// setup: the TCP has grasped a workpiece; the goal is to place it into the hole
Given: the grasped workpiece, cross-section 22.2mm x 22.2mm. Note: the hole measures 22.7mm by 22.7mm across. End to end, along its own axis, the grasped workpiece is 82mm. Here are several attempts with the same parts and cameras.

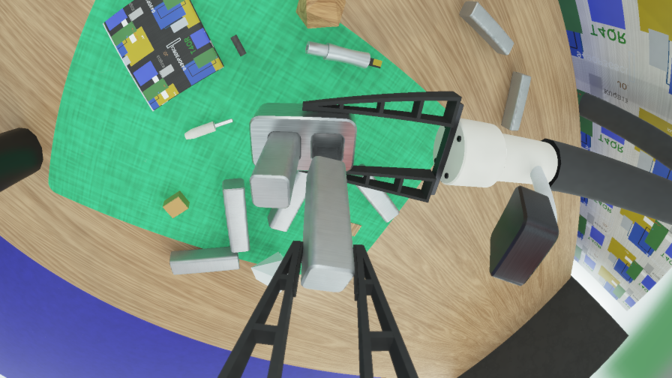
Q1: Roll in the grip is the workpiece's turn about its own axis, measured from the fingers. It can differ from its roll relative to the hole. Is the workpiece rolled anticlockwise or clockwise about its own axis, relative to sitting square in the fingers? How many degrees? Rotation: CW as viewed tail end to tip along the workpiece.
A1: 15 deg clockwise

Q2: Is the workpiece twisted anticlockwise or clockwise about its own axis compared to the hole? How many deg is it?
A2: 14 deg clockwise
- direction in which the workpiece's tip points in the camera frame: [-0.03, -0.67, 0.74]

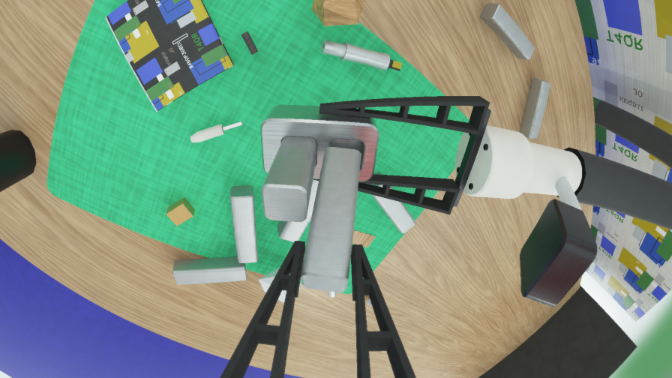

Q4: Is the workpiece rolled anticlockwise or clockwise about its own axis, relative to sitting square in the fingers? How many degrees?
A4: 1 deg anticlockwise

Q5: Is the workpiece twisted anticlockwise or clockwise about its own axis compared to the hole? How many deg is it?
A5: 0 deg
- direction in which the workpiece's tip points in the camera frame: [0.12, -0.79, 0.61]

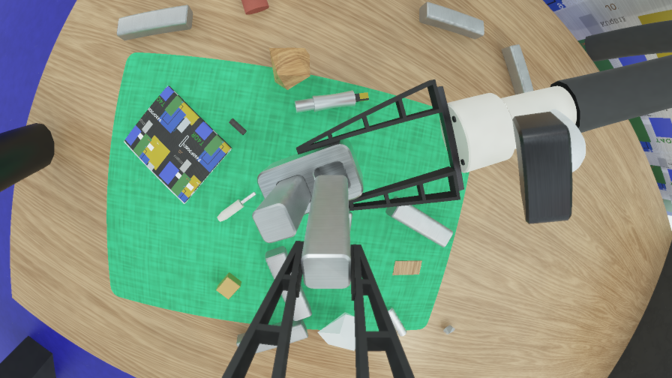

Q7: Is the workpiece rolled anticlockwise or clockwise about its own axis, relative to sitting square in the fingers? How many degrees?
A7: 5 deg anticlockwise

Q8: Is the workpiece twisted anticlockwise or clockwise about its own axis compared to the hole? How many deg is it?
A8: 20 deg clockwise
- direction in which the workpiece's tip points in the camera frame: [0.02, -0.47, 0.88]
